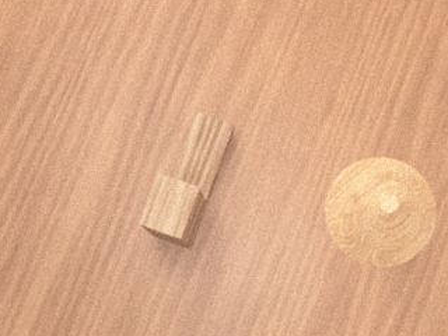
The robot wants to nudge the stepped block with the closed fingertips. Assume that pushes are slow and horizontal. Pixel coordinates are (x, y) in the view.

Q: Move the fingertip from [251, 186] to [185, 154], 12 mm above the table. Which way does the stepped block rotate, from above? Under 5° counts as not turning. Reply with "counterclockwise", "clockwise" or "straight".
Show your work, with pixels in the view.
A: In the view, it goes mostly left.
The center of mass is at [184, 196].
The push's line passes above the center of mass.
Pushing left, above the center of mass, turns it counterclockwise.
Answer: counterclockwise
